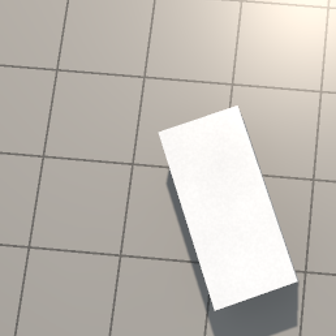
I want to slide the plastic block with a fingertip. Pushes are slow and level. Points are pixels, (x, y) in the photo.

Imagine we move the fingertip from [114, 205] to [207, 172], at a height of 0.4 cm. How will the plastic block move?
It slides, and turns clockwise by about 35° (seen from above).
